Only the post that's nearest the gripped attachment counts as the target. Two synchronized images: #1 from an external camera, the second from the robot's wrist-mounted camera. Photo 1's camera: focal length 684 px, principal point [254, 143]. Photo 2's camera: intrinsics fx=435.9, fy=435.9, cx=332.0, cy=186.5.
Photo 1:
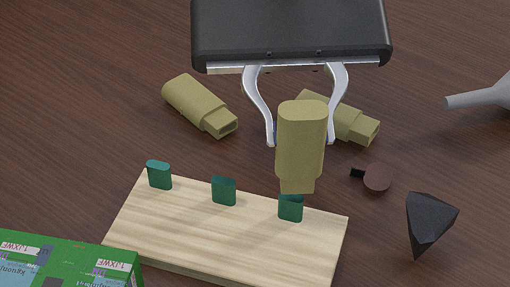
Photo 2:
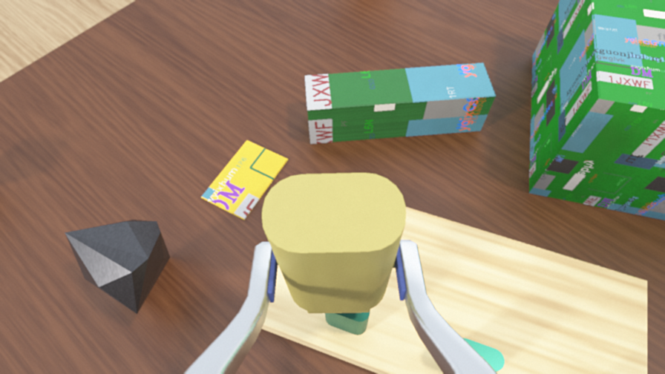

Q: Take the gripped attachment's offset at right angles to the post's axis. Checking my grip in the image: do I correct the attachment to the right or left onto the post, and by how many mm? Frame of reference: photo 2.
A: Right, 3.2 mm
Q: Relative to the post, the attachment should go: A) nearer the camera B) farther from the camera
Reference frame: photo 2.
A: A
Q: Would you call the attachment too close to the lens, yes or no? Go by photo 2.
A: No
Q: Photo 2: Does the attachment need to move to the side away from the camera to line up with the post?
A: No
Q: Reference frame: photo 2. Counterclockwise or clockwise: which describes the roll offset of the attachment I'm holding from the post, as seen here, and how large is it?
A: Counterclockwise, 21°.
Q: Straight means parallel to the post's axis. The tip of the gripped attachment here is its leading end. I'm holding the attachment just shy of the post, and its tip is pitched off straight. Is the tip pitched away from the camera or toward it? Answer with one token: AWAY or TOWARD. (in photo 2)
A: AWAY
